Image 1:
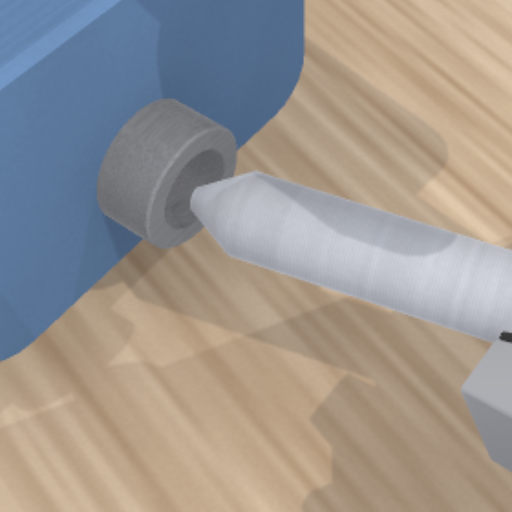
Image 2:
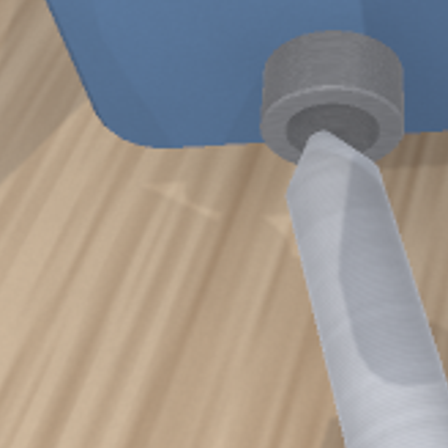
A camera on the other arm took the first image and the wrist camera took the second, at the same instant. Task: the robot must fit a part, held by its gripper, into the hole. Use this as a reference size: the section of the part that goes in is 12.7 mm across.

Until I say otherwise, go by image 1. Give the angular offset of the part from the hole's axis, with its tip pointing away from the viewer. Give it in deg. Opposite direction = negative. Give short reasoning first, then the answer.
If it were straight, the part would be seen about 62° from end-on
It's seen about 70° from end-on
Its rear end leans 70 - 62 = 8° away from the viewer, so its tip points toward the viewer
Answer: -8

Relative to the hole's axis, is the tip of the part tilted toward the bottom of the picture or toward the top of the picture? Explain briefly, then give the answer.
Tip at (195, 198)
30 mm back along its center line: (392, 261)
If it were straight, that would be at (366, 301)
The difference has a component of 47.9 px toward the top of the picture
At about 7.36 px/mm, that's 47.9 / 7.36 = 6.5 mm
Its rear end leans asin(6.5 / 30) = 13° that way, so its tip points toward the bottom of the picture
Answer: Down

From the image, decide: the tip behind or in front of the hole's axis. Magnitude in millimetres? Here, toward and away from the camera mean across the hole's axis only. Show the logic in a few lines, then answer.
Image 1: tip at (195, 198), hole at (195, 189)
Image 2: tip at (320, 138), hole at (332, 131)
Let g be the gap along the axis, d the offset away from image 1's camera, and s the offset downward in image 1
s ≈ 1.1 mm
In image 1 it looks 0.6 mm out along the axis: 0.88 g + 0.47 d = 0.6
In image 2 it looks -1.7 mm across the axis (right is positive): 0.6 d - 0.8 s = -1.7
Solving: g = 1.4 mm, d = -1.4 mm
Answer: In front, 1.4 mm
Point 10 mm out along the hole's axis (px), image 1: (249, 221)
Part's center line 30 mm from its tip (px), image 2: (378, 347)
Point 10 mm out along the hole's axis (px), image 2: (331, 196)
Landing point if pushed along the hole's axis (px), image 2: (320, 129)
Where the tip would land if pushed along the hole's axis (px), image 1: (187, 193)

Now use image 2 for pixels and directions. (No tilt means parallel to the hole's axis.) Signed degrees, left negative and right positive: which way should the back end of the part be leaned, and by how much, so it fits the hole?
-14°
